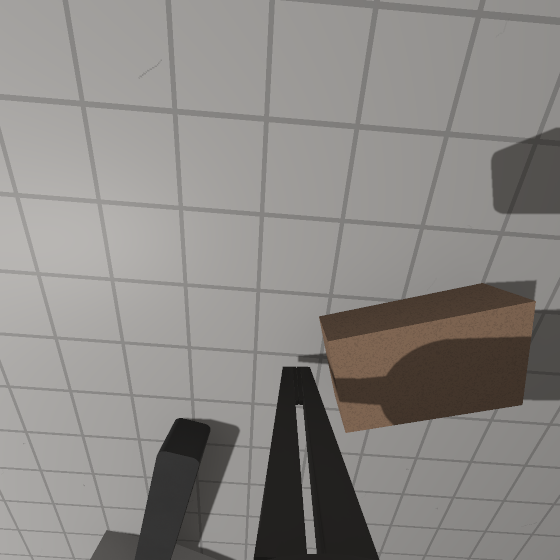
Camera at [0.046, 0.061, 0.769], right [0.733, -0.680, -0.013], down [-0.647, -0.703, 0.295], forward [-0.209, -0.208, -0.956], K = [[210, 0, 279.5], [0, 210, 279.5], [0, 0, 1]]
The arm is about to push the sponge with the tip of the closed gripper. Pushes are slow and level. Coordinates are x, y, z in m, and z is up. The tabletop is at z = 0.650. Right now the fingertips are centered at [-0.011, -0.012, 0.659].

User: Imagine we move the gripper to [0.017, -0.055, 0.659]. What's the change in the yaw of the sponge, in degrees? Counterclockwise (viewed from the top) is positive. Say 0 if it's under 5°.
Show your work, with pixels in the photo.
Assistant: The push goes from [296, 368] to [372, 384].
In the photo, it goes mostly right.
The center of mass is at [414, 357]. Projected to the push's height, it's at [409, 353].
The push's line passes below the center of mass.
Pushing right, below the center of mass, turns it counterclockwise.
Answer: 19
